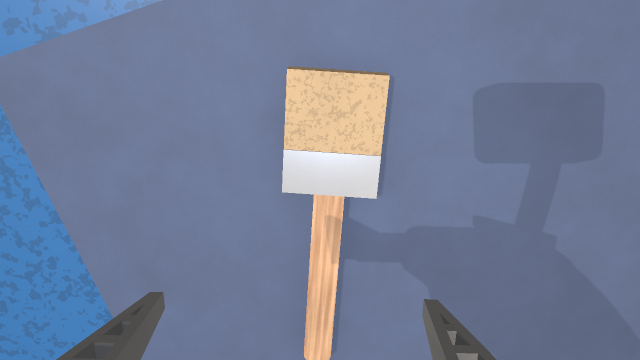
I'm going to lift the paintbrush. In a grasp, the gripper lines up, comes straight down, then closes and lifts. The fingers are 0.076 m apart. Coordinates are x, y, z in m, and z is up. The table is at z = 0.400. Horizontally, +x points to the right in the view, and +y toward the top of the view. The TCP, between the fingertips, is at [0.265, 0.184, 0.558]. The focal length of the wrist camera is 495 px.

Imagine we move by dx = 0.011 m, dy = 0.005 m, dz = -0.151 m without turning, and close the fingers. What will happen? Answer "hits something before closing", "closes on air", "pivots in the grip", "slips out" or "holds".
holds

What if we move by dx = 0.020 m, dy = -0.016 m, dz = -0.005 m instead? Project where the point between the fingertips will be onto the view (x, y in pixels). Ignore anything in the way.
[359, 340]

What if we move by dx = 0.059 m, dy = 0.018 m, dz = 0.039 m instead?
[564, 339]

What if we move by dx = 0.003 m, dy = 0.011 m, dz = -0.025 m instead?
[307, 233]

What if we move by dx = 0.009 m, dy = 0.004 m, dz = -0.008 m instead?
[323, 279]

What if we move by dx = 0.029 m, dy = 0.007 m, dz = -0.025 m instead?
[385, 244]

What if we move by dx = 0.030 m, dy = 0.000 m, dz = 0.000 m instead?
[393, 305]

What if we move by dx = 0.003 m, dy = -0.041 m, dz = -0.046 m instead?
[311, 325]
